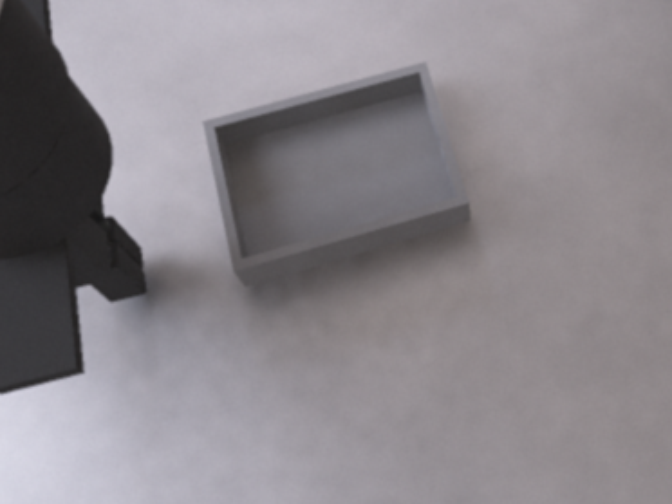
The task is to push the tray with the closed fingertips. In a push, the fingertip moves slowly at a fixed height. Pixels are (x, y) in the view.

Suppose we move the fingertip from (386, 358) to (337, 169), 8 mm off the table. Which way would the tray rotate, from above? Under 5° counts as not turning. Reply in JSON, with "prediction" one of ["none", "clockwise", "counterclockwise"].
{"prediction": "none"}

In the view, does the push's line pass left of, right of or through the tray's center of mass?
Through it

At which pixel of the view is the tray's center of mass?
(338, 174)

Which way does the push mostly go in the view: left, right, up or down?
up
